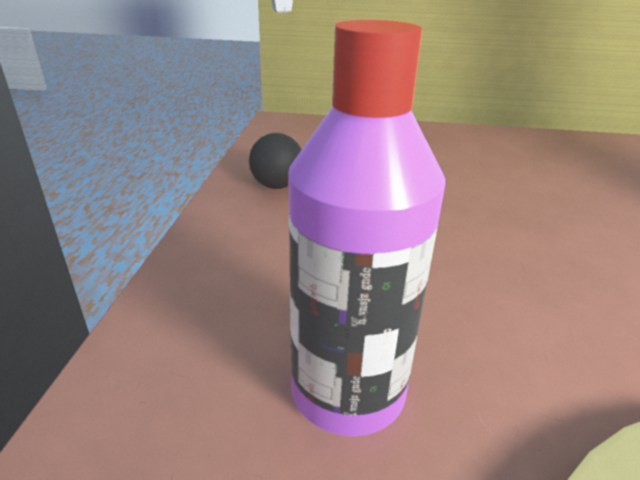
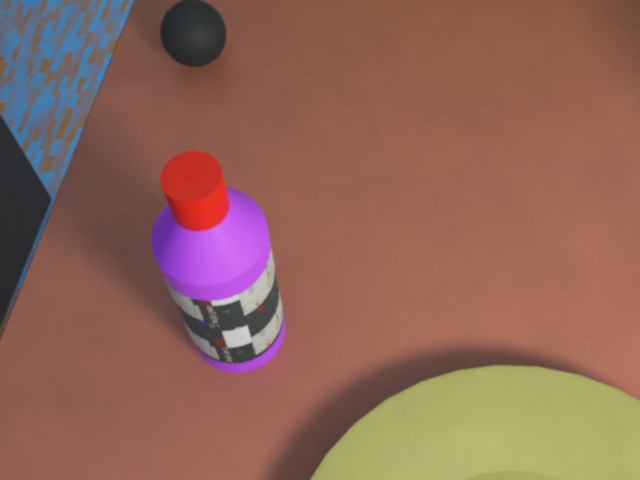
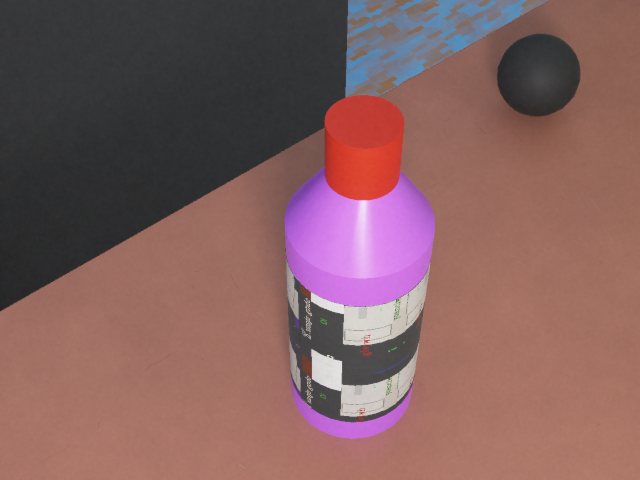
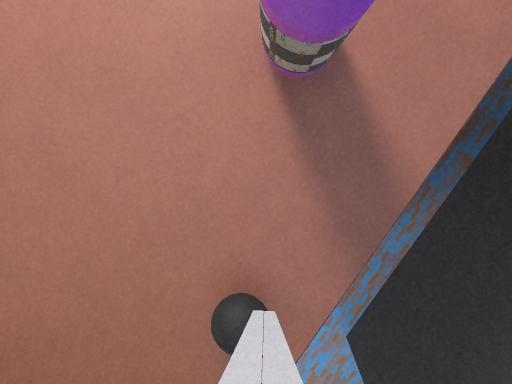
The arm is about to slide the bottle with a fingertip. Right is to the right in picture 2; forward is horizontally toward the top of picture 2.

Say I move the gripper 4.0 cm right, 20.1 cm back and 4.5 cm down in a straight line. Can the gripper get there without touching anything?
No
